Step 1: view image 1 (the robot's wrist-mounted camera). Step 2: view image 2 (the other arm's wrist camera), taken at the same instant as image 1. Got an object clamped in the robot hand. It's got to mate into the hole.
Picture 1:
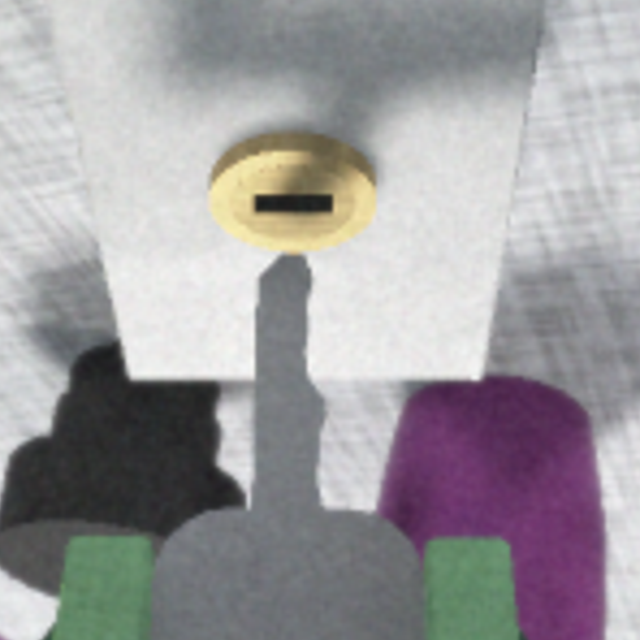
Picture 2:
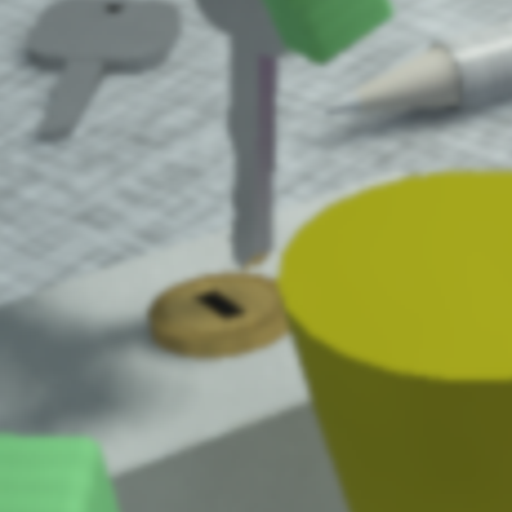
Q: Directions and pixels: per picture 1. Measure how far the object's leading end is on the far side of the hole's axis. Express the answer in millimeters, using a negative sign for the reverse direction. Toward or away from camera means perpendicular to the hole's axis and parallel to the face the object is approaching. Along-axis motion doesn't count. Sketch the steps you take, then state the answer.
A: Picture 1: tip at (293, 258), hole at (293, 203)
Picture 2: tip at (247, 264), hole at (220, 305)
Let g be the gap along the axis, d the offset away from picture 1's camera, and s the offset to the right in picture 1
s ≈ 0.2 mm
In picture 1 it looks 6.1 mm out along the axis: 0.79 g + 0.61 d = 6.1
In picture 2 it looks 4.1 mm across the axis (right is positive): 0.92 d - 0.4 s = 4.1
Solving: g = 4.2 mm, d = 4.5 mm
=> 4.5
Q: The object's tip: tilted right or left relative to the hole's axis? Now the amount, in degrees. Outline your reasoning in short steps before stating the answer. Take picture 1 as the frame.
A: Tip at (293, 258)
30 mm back along its center line: (289, 518)
If it were straight, that would be at (290, 501)
The difference has a component of 0.0 px left
At about 9.74 px/mm, that's 0.0 / 9.74 = 0.0 mm
Its back end leans asin(0.0 / 30) = 0° that way
=> 0°
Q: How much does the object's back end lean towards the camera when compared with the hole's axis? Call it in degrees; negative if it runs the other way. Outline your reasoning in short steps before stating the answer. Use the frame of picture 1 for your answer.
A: Tip at (293, 258)
30 mm back along its center line: (289, 518)
If it were straight, that would be at (290, 501)
The difference has a component of 19.7 px farther from the camera
At about 4.2 px/mm, that's 19.7 / 4.2 = 4.7 mm
Its back end leans asin(4.7 / 30) = 9° that way, so its tip points closer to the camera
=> -9
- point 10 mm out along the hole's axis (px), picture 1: (291, 278)
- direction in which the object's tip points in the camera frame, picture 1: [0.02, -0.97, 0.24]
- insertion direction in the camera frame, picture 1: [0.02, -0.92, 0.39]
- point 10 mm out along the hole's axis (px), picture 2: (210, 234)
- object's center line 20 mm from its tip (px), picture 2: (250, 114)
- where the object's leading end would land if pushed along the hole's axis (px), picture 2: (251, 294)
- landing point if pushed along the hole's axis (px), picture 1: (294, 228)
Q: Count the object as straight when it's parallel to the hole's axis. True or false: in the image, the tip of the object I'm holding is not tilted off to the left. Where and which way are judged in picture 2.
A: False
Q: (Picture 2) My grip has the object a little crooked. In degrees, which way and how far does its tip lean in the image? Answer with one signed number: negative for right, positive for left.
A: 8°
